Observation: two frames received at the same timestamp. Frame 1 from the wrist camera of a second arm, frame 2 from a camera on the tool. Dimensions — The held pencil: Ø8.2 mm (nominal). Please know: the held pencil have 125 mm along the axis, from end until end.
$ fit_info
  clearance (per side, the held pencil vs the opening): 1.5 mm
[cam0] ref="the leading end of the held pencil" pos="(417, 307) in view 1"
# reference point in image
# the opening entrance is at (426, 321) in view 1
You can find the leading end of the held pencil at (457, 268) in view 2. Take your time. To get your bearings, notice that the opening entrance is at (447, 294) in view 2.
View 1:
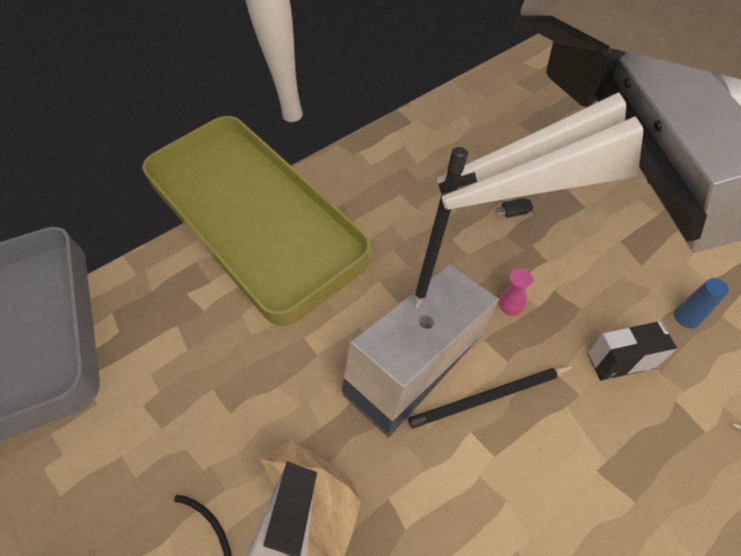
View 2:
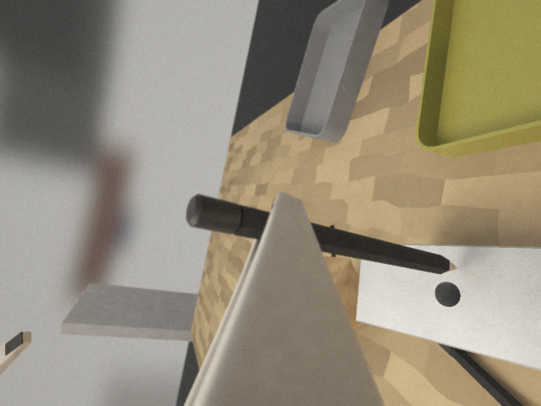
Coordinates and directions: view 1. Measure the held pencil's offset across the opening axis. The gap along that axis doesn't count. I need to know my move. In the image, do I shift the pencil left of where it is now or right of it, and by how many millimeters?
Right of it, 8.8 mm
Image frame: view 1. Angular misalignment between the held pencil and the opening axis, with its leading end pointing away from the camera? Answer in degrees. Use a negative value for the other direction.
2
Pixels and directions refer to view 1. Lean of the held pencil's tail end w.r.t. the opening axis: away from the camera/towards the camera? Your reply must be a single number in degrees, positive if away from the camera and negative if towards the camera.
-2
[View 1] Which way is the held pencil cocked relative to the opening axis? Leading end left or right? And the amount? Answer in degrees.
1 degree right
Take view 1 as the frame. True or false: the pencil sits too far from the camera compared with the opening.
True
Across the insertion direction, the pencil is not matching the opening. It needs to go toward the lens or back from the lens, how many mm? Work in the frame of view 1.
Toward the lens, 9.1 mm.
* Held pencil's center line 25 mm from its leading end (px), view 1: (423, 282)
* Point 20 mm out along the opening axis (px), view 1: (432, 302)
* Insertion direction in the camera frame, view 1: [-0.13, 0.68, 0.72]
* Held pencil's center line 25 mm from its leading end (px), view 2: (425, 261)
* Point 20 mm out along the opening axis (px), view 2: (424, 290)
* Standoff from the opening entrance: 1.1 mm
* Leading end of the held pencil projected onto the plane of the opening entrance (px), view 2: (458, 268)
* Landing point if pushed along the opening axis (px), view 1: (416, 308)
